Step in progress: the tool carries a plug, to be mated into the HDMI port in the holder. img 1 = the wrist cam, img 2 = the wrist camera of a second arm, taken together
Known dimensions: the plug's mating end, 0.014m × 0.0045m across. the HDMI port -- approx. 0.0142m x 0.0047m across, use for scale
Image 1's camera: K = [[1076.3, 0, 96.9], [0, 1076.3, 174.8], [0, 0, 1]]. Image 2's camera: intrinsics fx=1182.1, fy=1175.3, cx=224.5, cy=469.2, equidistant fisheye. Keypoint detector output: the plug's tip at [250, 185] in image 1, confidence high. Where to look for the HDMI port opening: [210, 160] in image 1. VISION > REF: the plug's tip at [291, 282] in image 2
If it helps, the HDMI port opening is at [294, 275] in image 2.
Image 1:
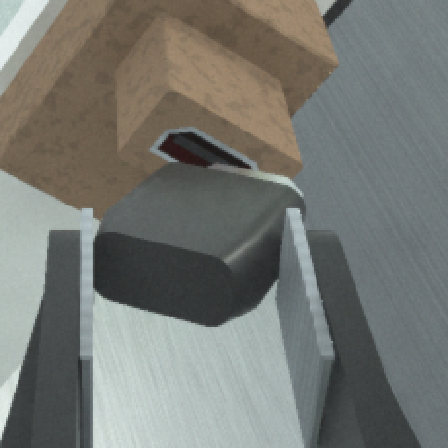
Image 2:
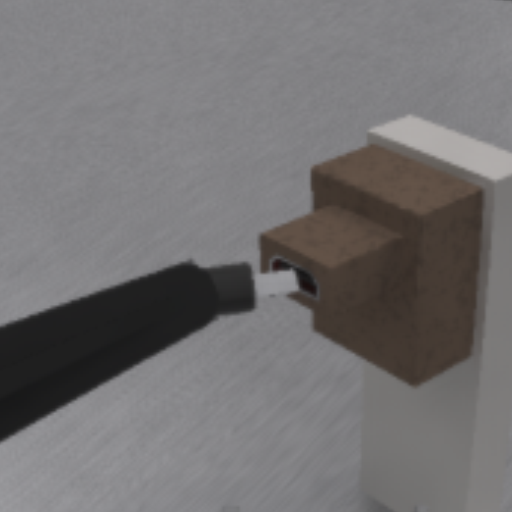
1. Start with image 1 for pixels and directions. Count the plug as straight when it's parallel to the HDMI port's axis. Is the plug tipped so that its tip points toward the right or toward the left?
Its tip points toward the right.
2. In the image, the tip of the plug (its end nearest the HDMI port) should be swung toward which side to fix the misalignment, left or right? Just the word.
left
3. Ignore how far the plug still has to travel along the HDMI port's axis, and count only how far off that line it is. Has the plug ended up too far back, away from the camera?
Yes
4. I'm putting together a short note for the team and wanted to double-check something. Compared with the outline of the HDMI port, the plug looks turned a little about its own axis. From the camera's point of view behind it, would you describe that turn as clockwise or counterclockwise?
Counterclockwise
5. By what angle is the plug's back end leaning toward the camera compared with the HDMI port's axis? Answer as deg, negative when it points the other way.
21.2
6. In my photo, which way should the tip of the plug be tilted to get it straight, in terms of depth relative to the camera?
Toward the camera
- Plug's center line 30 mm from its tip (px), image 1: [164, 274]
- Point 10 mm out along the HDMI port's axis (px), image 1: [217, 206]
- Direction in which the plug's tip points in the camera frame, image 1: [0.42, -0.31, 0.85]
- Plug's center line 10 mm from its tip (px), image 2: [243, 288]
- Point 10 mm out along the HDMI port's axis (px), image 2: [258, 291]
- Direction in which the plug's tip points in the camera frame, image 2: [0.98, -0.16, 0.09]
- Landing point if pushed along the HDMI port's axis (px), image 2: [308, 274]
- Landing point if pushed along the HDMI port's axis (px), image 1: [246, 164]
